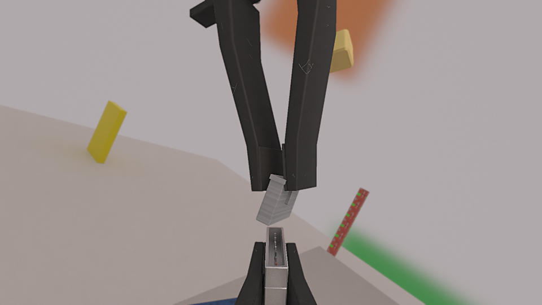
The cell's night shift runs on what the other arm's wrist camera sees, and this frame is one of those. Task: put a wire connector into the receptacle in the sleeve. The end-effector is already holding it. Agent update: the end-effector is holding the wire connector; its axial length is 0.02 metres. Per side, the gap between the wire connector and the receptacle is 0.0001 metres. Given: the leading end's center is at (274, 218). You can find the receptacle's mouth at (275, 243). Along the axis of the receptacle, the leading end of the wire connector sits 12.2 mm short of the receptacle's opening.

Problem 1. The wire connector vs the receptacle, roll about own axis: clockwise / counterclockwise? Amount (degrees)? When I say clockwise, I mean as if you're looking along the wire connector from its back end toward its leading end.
Clockwise, 23°
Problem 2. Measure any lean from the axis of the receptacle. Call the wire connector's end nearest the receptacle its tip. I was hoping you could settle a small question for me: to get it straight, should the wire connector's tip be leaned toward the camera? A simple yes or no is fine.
No
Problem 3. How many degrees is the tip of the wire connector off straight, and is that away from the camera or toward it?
11°, toward the camera
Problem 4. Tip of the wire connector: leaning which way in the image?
Left
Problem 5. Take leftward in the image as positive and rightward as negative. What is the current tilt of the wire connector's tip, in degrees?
18°
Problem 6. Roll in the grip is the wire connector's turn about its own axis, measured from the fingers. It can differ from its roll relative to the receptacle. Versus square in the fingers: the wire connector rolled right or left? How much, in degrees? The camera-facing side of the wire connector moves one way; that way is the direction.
Right, 12°
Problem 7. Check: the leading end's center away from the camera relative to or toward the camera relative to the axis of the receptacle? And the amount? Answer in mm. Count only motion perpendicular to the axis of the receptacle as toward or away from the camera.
Away, 1.9 mm
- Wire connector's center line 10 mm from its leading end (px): (281, 198)
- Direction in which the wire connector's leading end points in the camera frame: [-0.35, 0.94, -0.02]
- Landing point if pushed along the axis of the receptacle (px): (273, 241)
